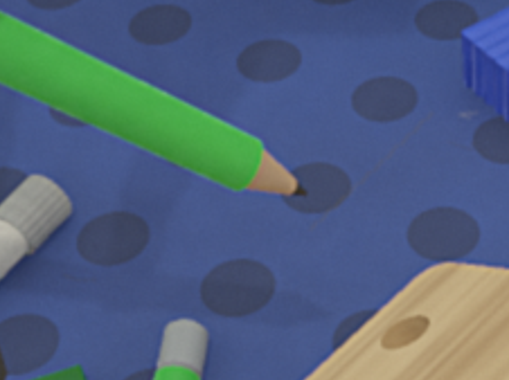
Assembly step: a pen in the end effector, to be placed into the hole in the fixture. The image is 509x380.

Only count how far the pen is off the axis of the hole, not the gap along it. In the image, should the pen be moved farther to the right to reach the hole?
Yes
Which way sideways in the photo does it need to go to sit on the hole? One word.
right
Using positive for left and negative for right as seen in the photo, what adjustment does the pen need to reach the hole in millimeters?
-3 mm
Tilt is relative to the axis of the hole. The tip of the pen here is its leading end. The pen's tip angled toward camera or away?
away
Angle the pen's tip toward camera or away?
toward
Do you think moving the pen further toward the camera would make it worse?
No
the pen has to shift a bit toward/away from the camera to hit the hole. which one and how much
toward, 3 mm
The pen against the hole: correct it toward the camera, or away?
toward the camera
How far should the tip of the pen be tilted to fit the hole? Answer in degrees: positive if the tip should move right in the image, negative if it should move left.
-30.6°
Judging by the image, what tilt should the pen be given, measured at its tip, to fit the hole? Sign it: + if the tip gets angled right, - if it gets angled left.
-30.6°
